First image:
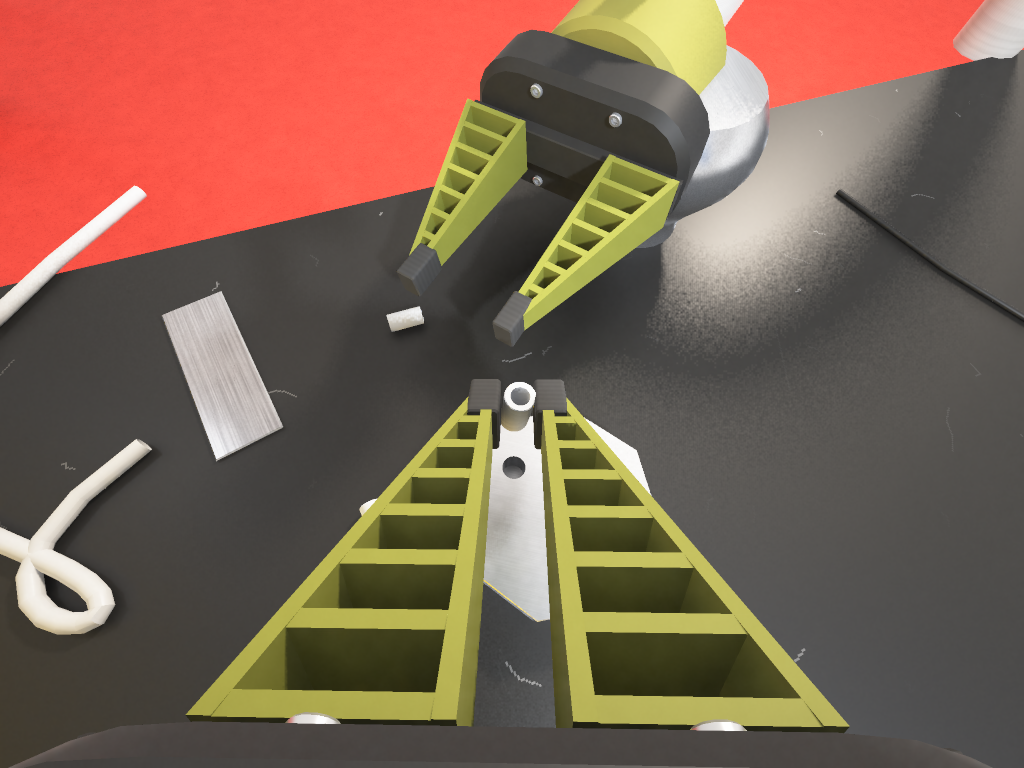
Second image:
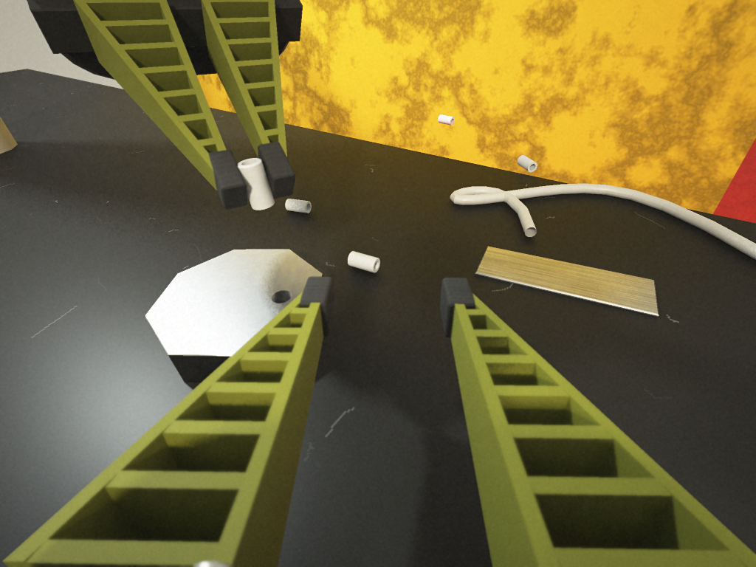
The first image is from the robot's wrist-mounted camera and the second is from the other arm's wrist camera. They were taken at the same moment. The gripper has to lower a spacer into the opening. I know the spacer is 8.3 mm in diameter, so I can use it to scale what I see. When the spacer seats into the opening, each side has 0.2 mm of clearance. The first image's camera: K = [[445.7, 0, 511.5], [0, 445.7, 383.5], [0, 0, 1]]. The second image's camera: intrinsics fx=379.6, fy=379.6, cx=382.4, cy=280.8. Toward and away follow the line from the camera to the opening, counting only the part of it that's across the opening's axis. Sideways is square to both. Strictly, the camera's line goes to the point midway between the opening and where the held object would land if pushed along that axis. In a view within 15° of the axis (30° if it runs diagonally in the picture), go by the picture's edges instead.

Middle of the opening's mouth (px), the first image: [513, 467]
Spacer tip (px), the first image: [513, 417]
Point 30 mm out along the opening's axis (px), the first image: [518, 440]
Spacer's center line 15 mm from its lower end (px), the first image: [520, 397]
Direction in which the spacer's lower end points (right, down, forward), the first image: [-0.10, 0.42, 0.90]
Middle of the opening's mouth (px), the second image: [281, 296]
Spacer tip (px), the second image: [263, 204]
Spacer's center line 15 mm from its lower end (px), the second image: [249, 164]
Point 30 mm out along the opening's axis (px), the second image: [265, 238]
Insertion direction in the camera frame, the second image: [0.04, 0.78, 0.62]
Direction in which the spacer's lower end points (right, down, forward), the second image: [0.11, 0.78, 0.62]
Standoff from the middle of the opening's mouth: 44.6 mm
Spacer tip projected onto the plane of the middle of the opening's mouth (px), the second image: [287, 296]
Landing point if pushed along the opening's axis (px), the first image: [508, 463]
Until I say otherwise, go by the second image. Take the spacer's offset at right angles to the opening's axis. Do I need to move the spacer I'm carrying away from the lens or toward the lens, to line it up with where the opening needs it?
I need to move it away from the lens.
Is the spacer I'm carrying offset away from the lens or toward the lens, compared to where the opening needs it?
It's offset toward the lens.
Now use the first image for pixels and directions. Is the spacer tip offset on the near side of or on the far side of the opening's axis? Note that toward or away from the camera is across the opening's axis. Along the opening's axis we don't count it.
Far side
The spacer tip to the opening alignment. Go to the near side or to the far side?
Near side
